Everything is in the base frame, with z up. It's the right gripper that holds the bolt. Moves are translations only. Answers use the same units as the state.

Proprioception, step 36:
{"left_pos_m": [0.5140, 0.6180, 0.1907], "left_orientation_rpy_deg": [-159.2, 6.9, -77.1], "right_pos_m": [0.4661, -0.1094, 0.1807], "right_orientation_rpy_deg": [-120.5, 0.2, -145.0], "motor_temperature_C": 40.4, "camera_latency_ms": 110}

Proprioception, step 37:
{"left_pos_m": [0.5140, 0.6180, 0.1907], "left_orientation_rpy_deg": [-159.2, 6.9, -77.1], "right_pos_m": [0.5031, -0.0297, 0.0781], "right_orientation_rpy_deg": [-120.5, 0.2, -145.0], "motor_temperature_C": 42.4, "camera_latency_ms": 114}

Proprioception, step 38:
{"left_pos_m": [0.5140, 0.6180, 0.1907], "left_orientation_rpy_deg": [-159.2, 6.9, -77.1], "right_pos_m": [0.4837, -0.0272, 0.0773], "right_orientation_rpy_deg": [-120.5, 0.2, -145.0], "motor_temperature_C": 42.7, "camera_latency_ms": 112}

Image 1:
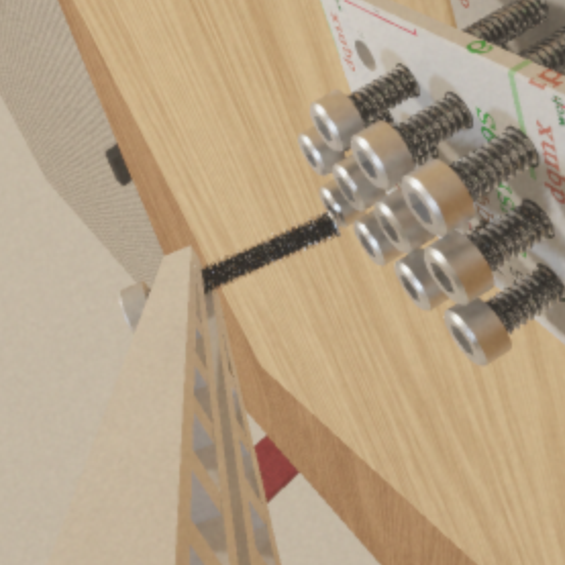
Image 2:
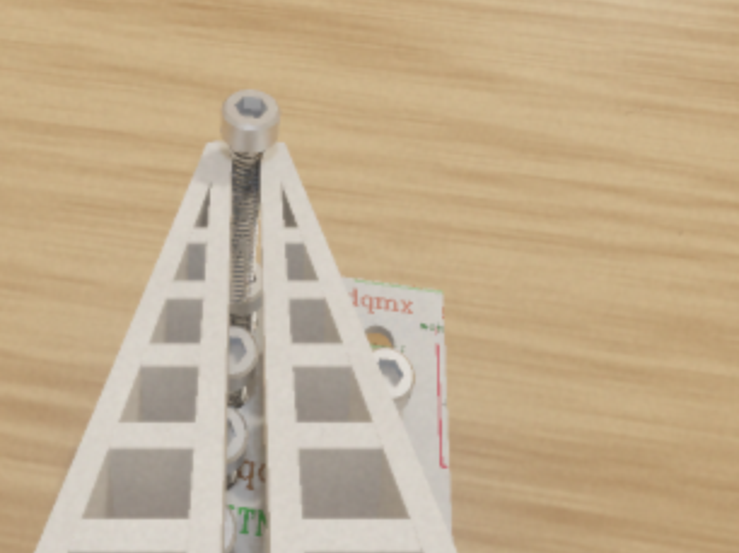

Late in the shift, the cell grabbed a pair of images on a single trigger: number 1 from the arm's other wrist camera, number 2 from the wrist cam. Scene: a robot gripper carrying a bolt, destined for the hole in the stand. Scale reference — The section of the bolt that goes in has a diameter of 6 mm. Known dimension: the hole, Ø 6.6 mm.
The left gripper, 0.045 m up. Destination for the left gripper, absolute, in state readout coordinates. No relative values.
[0.5140, 0.6180, 0.2357]

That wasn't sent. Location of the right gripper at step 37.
[0.5031, -0.0297, 0.0781]
